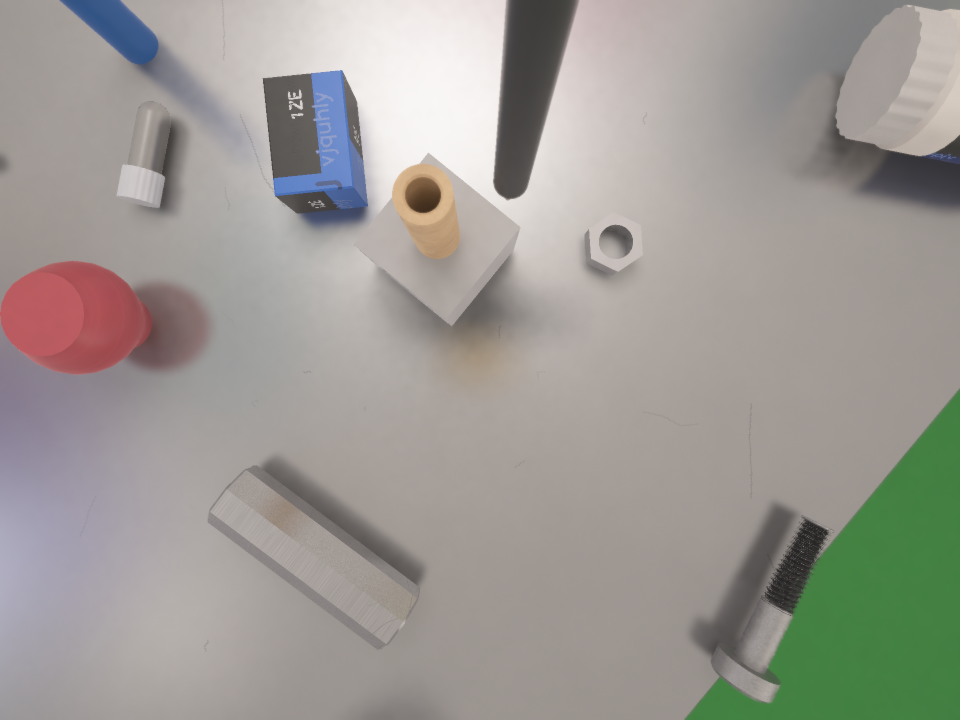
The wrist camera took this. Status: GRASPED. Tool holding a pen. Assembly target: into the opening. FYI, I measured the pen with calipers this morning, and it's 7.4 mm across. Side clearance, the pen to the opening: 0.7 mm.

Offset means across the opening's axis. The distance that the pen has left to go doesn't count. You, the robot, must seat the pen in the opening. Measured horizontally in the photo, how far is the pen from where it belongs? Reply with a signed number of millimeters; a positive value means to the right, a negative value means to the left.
+19.9 mm
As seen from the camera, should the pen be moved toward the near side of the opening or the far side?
far
